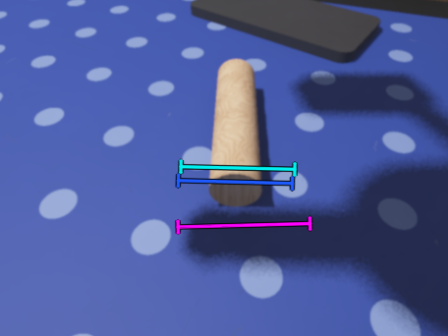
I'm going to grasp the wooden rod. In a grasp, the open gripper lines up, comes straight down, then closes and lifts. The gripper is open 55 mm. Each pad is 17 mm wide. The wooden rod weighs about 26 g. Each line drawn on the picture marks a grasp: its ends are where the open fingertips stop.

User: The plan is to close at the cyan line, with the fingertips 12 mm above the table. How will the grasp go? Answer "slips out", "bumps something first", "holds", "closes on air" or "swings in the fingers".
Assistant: holds
